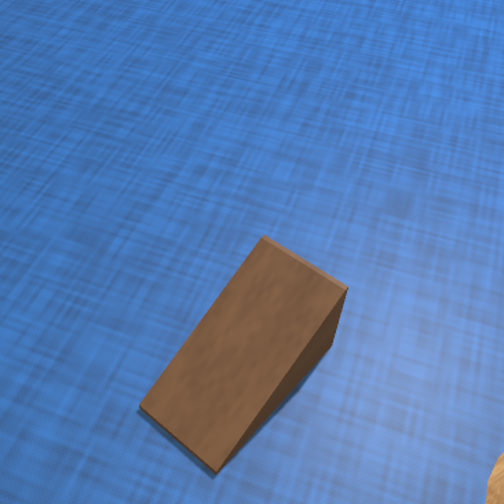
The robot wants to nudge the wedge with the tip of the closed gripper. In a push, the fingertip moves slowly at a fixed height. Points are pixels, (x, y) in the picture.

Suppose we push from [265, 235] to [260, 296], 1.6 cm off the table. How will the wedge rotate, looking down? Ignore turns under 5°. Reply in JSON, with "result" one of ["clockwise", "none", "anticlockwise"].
{"result": "none"}
